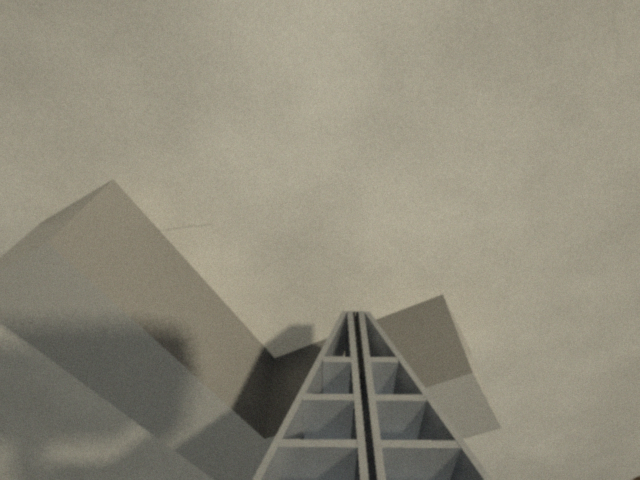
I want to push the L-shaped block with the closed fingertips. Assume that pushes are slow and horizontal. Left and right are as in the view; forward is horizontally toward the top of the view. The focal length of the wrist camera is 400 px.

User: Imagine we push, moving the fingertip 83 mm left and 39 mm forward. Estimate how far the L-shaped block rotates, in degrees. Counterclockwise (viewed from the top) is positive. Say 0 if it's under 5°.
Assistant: 12

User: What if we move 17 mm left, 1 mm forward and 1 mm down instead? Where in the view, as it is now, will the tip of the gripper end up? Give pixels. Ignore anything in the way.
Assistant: [296, 327]

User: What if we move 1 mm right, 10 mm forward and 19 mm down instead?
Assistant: [354, 265]
